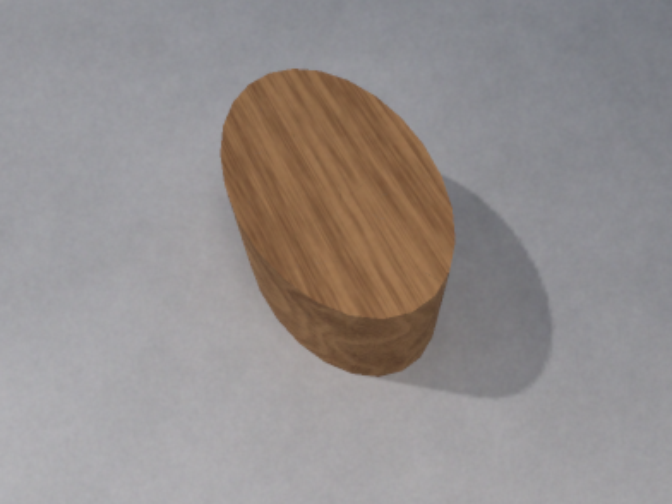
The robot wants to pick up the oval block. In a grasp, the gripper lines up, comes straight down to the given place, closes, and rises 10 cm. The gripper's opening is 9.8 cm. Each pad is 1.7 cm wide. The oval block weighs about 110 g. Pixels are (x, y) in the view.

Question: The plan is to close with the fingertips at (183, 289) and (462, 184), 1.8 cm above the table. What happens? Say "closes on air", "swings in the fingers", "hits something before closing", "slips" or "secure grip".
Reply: secure grip
